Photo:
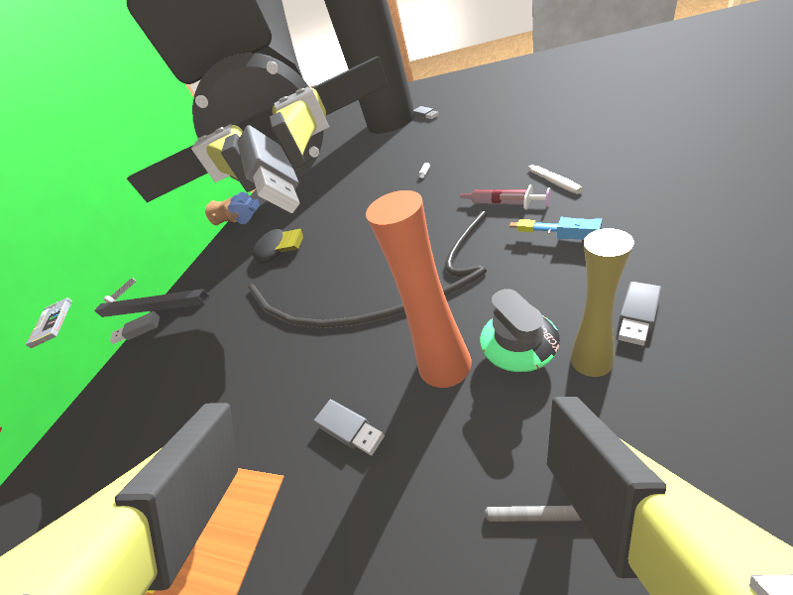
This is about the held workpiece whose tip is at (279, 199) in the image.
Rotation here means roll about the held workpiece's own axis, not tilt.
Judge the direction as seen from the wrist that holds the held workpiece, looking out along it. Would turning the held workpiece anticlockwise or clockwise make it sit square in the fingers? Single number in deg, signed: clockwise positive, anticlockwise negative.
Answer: -29
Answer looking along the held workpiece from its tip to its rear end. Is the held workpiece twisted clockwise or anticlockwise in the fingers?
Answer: Anticlockwise
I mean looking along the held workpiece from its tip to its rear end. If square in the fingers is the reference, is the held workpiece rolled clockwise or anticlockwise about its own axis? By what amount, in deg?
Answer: 29° anticlockwise
